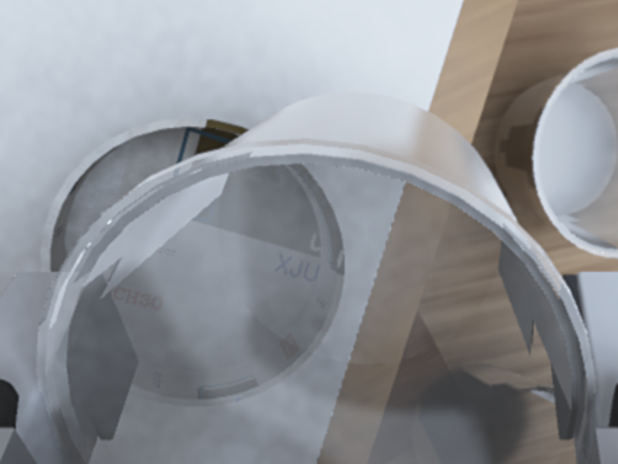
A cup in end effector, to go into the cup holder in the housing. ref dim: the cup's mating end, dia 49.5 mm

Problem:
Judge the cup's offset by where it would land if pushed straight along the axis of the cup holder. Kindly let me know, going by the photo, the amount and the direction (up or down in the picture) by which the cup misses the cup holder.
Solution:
Up, 7.3 mm

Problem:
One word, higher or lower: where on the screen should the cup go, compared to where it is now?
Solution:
lower

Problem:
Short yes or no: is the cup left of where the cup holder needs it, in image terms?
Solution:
No

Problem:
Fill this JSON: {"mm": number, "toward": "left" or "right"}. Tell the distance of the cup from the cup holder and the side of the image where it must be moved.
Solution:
{"mm": 25.9, "toward": "left"}

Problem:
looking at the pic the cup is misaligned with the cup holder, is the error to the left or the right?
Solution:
to the right

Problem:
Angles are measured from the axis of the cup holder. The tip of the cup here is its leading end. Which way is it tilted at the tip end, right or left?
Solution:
right

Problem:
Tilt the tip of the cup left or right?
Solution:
Left

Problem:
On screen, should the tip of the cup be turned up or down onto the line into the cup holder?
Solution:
down

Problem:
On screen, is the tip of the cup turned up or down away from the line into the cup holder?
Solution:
up
